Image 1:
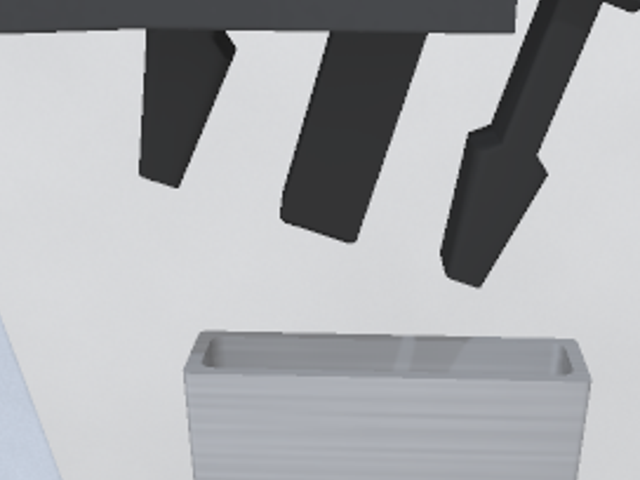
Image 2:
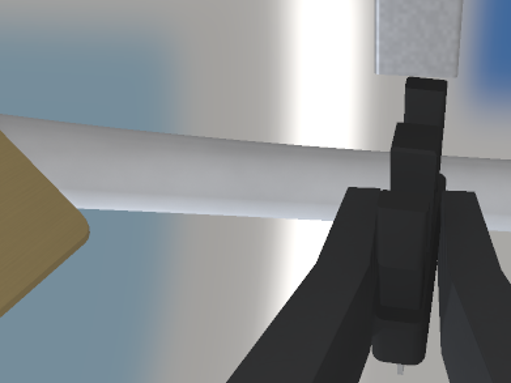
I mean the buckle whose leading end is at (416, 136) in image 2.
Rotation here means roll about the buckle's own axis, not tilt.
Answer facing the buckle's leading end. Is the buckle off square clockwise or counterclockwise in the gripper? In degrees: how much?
Clockwise, 6°
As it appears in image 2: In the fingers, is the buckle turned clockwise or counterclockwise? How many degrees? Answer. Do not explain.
Clockwise, 6°
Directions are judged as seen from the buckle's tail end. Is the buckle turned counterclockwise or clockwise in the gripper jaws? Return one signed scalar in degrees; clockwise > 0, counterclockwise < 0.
-6
